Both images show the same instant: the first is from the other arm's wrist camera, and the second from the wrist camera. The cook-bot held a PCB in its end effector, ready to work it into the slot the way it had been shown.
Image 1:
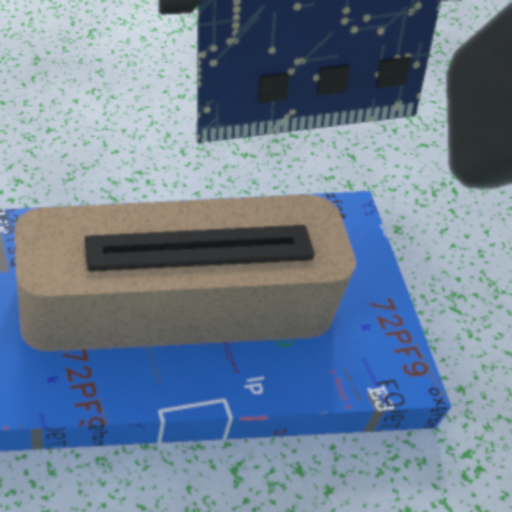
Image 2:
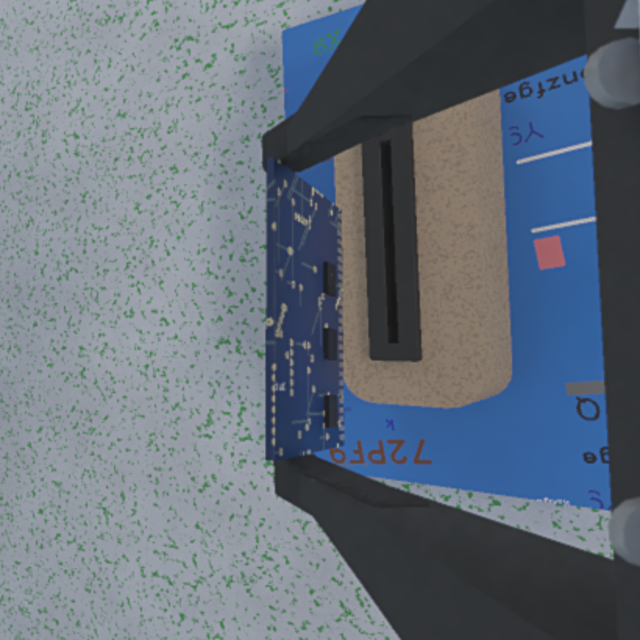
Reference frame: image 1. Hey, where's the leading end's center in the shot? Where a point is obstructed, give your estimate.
[305, 128]
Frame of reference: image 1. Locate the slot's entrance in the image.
[198, 244]
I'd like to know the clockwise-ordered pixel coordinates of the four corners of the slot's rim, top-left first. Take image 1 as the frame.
[102, 246], [293, 236], [295, 243], [103, 253]
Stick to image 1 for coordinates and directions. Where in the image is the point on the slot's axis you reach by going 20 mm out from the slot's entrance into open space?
[208, 194]
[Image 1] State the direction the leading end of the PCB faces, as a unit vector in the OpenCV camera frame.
[0.12, 0.69, 0.72]
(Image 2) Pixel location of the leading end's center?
[339, 326]
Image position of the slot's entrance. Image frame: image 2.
[388, 241]
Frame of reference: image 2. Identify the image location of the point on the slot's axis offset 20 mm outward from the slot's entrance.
[359, 236]
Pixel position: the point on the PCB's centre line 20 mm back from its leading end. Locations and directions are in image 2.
[314, 318]
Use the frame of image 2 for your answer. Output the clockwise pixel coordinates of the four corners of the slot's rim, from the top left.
[379, 141], [389, 140], [398, 343], [387, 343]
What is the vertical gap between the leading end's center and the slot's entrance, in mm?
40
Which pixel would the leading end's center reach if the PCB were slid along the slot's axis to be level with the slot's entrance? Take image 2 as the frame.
[400, 323]
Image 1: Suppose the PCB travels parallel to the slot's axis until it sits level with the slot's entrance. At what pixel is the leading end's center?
[273, 235]
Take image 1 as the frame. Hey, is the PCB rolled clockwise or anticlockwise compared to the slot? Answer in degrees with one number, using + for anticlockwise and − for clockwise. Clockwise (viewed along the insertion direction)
0
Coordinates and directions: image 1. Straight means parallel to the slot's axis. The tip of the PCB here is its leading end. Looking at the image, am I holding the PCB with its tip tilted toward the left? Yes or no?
No
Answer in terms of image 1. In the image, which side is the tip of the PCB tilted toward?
Right
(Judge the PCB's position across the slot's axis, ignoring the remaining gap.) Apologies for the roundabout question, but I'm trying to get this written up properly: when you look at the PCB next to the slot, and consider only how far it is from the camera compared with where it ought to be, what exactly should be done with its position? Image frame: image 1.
Move it closer to the camera
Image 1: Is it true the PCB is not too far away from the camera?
No
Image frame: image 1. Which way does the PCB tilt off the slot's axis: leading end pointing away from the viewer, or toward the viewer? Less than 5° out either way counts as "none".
toward
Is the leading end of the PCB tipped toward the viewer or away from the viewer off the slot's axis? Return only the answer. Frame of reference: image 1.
toward
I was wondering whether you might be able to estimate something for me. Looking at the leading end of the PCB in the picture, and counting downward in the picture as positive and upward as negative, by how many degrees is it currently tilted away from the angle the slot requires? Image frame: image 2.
+6°
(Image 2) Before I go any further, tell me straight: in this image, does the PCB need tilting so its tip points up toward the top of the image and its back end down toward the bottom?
Yes
